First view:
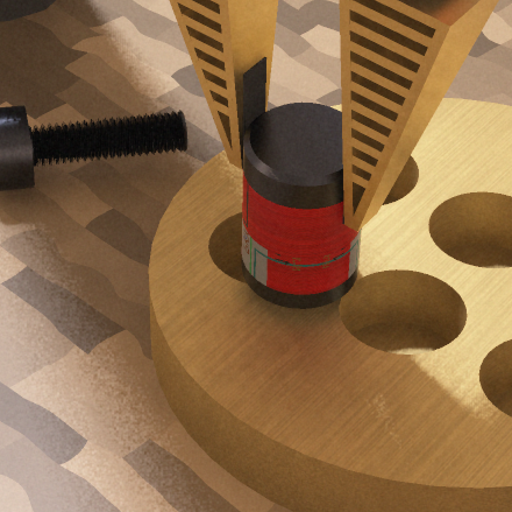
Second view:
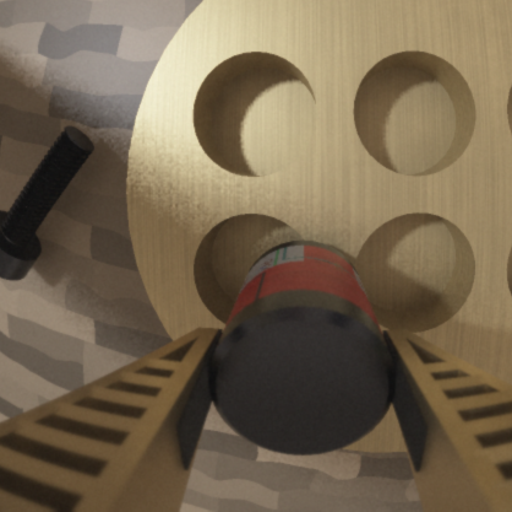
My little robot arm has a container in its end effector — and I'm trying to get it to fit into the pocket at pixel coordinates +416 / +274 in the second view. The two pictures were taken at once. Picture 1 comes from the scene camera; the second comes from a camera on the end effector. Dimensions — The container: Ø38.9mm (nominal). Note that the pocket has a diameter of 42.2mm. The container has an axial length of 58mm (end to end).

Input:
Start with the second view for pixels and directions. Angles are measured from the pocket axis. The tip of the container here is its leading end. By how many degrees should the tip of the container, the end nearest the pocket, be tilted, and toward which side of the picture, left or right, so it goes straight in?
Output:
2° to the right

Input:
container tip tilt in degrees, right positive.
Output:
-2

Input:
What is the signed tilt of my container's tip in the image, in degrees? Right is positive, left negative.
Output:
-2°

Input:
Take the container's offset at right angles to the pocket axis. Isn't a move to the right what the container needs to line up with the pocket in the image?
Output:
Yes

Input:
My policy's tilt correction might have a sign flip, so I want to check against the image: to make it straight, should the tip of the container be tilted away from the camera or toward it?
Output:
The tip should be tilted away from the camera.

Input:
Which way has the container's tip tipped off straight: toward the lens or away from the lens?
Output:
Toward the lens, by 5°.
